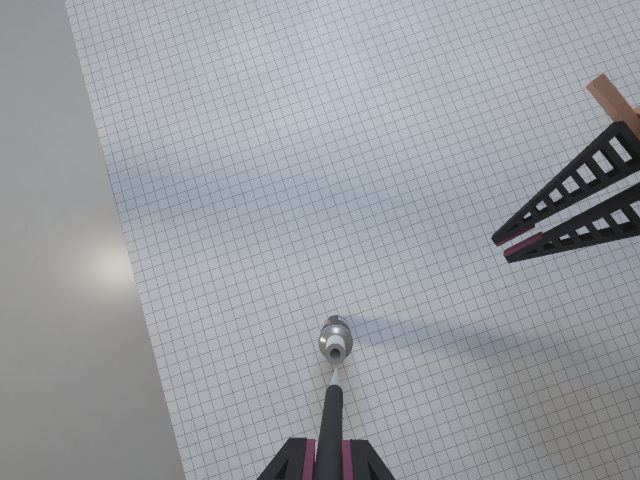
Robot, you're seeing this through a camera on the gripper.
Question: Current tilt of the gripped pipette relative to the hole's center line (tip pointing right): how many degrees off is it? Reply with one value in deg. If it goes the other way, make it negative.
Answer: +1

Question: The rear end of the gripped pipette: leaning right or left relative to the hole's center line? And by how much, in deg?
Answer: 1 degree left

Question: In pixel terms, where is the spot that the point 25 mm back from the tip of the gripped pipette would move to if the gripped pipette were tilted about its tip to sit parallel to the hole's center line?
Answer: [336, 385]

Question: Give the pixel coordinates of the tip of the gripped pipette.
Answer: [336, 369]

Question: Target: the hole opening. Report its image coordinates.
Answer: [335, 354]

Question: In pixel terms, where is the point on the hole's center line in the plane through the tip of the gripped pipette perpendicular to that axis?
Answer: [334, 373]

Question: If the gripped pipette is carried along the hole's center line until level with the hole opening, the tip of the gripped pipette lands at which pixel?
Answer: [336, 351]

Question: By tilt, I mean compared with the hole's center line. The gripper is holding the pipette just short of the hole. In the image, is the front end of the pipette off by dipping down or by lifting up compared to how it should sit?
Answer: up

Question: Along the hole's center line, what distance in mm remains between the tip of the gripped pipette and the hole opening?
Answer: Can't tell exactly when looking along the axis: roughly 29 to 51 mm. A side view would help.

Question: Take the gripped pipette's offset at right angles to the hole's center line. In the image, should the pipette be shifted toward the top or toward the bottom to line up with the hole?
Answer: Toward the bottom

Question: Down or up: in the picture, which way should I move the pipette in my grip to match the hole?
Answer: down

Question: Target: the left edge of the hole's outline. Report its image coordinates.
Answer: [330, 353]
